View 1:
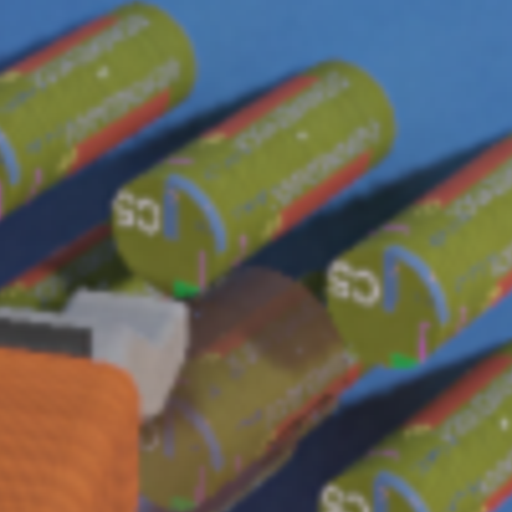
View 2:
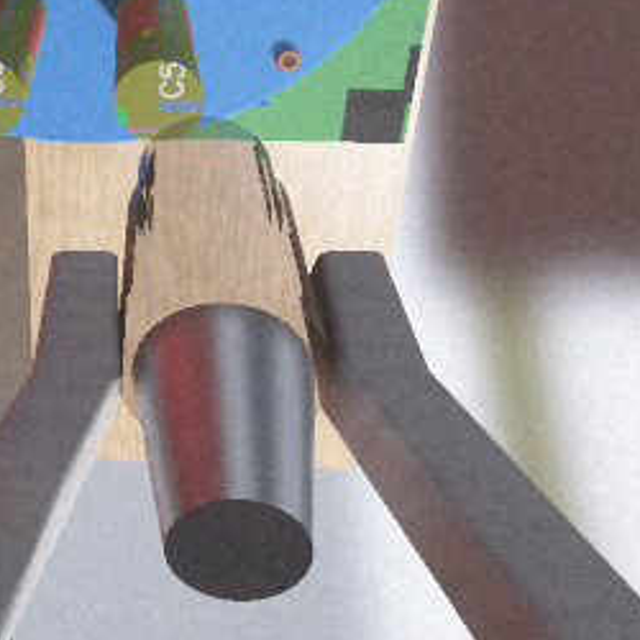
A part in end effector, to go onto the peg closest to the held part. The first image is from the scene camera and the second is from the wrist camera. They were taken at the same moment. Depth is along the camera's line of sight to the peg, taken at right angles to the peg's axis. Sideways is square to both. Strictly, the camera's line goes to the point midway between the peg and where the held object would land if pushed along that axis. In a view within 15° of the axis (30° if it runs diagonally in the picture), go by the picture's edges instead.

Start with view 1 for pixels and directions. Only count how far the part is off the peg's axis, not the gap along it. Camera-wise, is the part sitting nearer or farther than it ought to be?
nearer
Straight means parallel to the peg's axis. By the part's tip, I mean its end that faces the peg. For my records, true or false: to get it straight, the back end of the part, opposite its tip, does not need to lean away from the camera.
True
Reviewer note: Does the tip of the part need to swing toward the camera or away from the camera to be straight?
The tip needs to swing 3° away from the camera.
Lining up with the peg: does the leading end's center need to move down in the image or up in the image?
Down
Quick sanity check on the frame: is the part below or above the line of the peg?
Above
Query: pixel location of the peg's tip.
[382, 308]
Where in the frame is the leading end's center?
[276, 344]
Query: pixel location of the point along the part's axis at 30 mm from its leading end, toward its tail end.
[152, 440]
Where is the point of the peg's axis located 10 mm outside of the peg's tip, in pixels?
[347, 335]
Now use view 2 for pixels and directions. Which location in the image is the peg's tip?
[158, 101]
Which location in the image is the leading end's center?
[204, 175]
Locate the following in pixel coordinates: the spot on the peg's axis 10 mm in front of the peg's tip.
[160, 124]
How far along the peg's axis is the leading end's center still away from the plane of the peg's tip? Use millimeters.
29.2 mm
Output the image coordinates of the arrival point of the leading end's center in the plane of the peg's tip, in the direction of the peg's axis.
[192, 102]
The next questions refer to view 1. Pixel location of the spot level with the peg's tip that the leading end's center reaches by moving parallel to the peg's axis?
[383, 264]
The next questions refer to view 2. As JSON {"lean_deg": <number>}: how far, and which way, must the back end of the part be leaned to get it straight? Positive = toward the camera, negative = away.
{"lean_deg": -2}
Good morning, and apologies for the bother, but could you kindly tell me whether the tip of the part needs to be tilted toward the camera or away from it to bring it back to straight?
Toward
